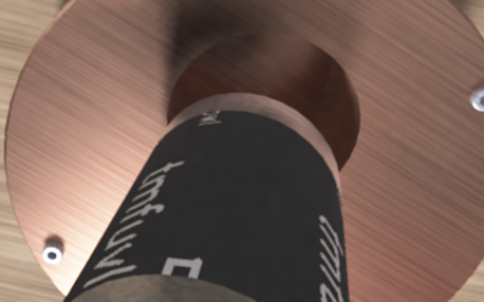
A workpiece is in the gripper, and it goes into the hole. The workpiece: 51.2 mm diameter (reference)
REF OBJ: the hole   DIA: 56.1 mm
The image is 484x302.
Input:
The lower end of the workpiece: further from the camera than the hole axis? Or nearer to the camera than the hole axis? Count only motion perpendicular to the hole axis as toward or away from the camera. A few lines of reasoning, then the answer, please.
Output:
Leading end at [244, 177], hole at [262, 122]
Gap along the axis ≈ 11.2 mm
Pushed straight in, it lands at [242, 154]
Its miss has a component of 29.5 px further from the camera
Scale that way ≈ 3.02 px/mm
Offset = 29.5 / 3.02 = 9.8 mm
=> further

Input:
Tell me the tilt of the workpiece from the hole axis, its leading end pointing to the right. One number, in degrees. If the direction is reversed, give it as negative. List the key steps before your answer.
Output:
Leading end at [244, 177]
30 mm back along its center line: [228, 244]
If it were straight, that would be at [252, 256]
The difference has a component of 21.9 px to the left
At about 4.41 px/mm, that's 21.9 / 4.41 = 5.0 mm
Its tail end leans asin(5.0 / 30) = 10° that way, so its leading end points to the right
=> 10

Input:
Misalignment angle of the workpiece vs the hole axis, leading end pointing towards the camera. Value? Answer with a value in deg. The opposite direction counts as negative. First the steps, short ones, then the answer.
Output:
Leading end at [244, 177]
30 mm back along its center line: [228, 244]
If it were straight, that would be at [252, 256]
The difference has a component of 12.4 px nearer to the camera
At about 3.69 px/mm, that's 12.4 / 3.69 = 3.4 mm
Its tail end leans asin(3.4 / 30) = 7° that way, so its leading end points further from the camera
=> -7
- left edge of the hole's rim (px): [167, 133]
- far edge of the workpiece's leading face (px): [253, 253]
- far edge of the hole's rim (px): [273, 204]
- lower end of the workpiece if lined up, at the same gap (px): [266, 143]
